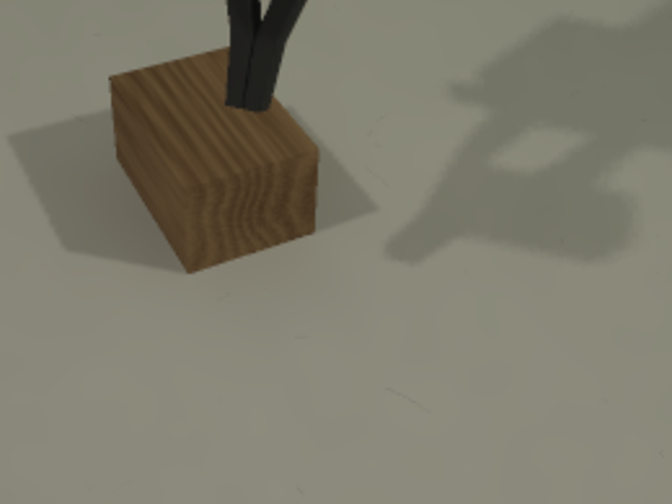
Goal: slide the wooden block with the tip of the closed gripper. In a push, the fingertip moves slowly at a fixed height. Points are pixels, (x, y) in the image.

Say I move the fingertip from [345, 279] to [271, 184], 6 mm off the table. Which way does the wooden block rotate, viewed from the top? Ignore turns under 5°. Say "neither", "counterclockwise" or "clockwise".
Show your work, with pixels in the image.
In the image, it goes mostly up.
The center of mass is at [210, 154]. Projected to the push's height, it's at [211, 185].
The push's line passes right of the center of mass.
Pushing up, right of the center of mass, turns it counterclockwise.
Answer: counterclockwise
